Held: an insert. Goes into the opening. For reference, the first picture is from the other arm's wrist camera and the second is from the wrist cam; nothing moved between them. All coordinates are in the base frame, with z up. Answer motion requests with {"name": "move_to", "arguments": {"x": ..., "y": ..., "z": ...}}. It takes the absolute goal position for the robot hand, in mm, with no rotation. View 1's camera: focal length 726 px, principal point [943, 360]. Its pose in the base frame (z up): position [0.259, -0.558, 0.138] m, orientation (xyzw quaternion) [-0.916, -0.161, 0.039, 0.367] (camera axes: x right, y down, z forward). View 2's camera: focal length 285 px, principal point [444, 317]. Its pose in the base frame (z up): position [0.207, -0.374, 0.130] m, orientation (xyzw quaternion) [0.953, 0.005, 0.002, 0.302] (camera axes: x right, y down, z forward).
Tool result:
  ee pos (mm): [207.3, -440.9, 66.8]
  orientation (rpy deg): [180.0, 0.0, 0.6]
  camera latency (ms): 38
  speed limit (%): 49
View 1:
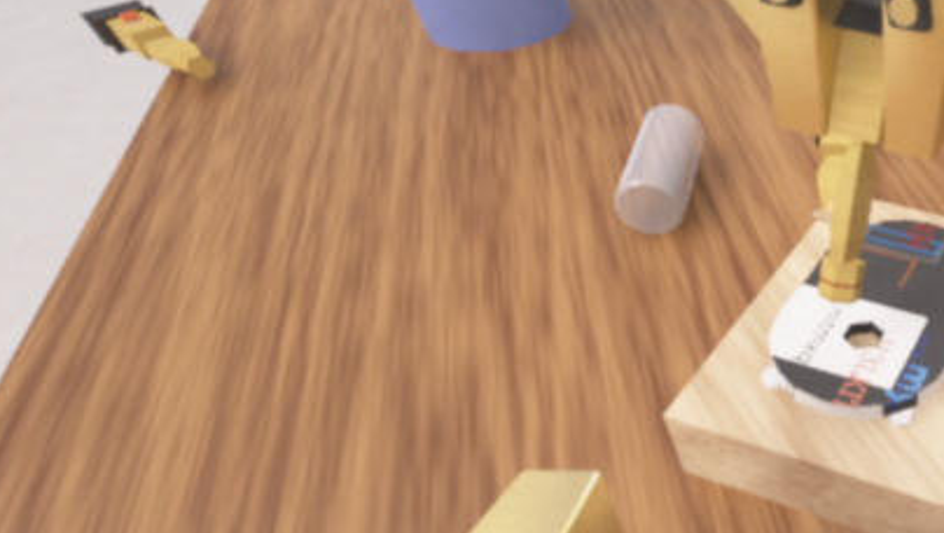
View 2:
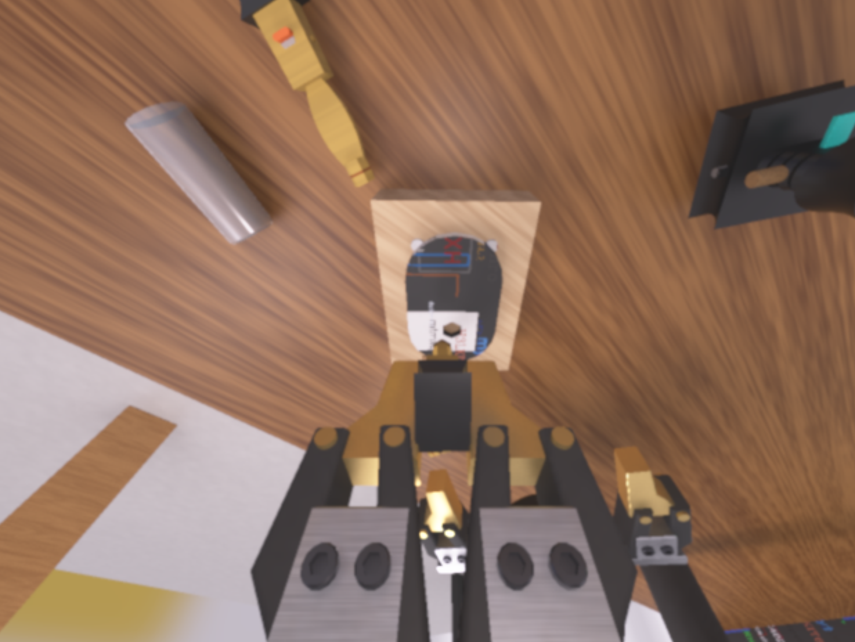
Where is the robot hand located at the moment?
[207.3, -440.9, 66.8]
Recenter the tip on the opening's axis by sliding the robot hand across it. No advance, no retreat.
{"name": "move_to", "arguments": {"x": 211.8, "y": -439.2, "z": 66.8}}
